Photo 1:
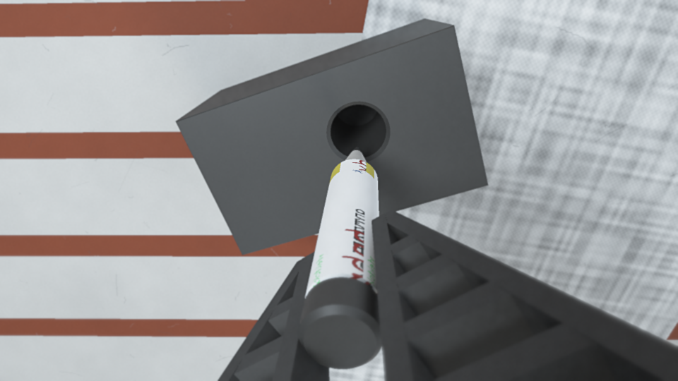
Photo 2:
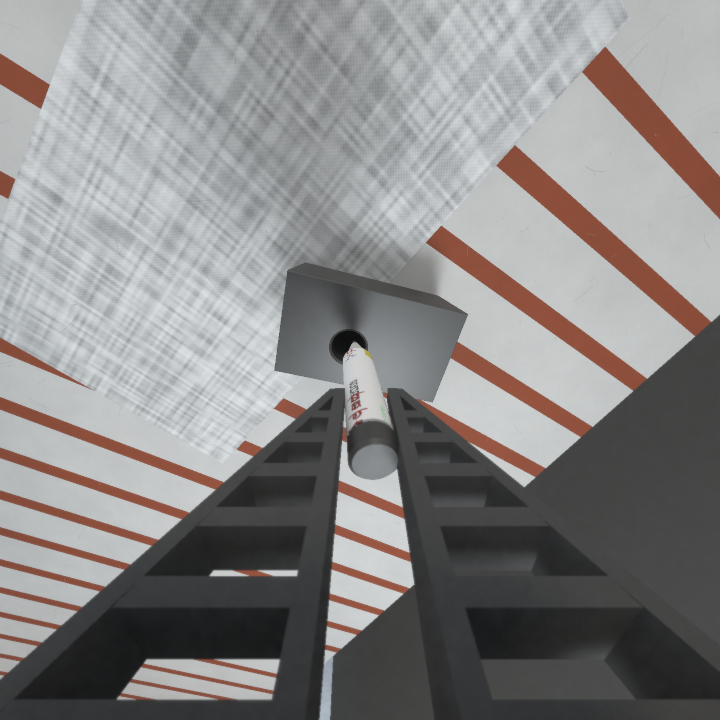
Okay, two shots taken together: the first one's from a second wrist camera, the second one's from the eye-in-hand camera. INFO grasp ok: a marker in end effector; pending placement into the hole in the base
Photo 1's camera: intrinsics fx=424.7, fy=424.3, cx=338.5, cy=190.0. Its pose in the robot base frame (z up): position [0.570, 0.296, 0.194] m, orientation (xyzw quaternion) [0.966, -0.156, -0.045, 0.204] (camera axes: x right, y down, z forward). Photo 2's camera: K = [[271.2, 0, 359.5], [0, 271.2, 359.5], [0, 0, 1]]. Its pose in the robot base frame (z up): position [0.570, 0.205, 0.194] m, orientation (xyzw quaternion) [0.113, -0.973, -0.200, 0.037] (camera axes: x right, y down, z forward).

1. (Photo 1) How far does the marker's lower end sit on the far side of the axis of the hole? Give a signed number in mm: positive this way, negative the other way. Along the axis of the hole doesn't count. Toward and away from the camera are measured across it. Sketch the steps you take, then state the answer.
Photo 1: leading end at (356, 148), hole at (358, 133)
Photo 2: leading end at (354, 341), hole at (348, 347)
Let g be the gap along the axis, d the offset away from photo 1's camera, and s the offset to the right in photo 1
s ≈ -0.8 mm
In photo 1 it looks 5.2 mm out along the axis: 0.28 g + 0.96 d + 0.01 s = 5.2
In photo 2 it looks -3.4 mm out along the axis: 0.36 g - 0.85 d - 0.4 s = -3.4
Solving: g = 1.5 mm, d = 5.0 mm
=> 5.0
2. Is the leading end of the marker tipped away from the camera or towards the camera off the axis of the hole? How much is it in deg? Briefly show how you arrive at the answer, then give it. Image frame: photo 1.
Leading end at (356, 148)
50 mm back along its center line: (350, 222)
If it were straight, that would be at (360, 218)
The difference has a component of 4.2 px away from the camera
At about 3.83 px/mm, that's 4.2 / 3.83 = 1.1 mm
Its rear end leans asin(1.1 / 50) = 1° that way, so its leading end points towards the camera
=> 1° towards
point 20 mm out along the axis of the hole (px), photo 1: (359, 152)
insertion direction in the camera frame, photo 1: [0.02, -0.41, 0.91]
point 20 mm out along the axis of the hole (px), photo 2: (348, 362)
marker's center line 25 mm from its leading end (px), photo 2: (357, 360)
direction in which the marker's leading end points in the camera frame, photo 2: [-0.08, -0.40, 0.91]
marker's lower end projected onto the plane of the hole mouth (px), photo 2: (354, 340)
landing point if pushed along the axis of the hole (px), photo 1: (356, 147)
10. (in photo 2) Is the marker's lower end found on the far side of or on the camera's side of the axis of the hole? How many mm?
4.1 mm to the camera's side
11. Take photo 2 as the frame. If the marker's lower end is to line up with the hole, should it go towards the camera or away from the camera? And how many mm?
4.1 mm away
